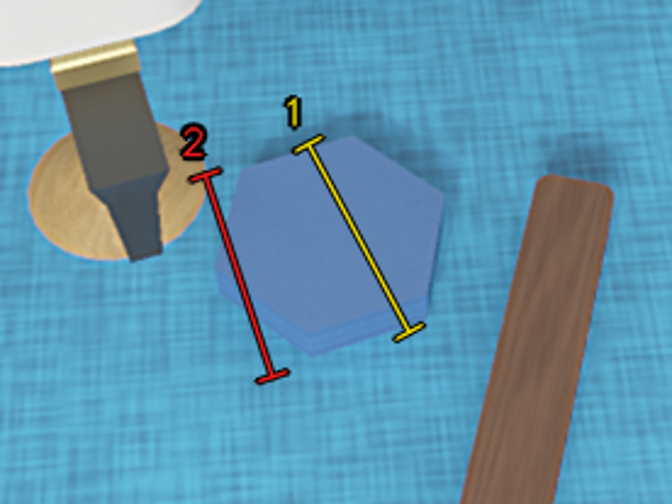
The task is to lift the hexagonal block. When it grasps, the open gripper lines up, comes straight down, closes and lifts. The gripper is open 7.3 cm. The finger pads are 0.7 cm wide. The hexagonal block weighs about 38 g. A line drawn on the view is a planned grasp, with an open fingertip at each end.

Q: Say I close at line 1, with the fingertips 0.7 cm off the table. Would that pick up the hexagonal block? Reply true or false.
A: true
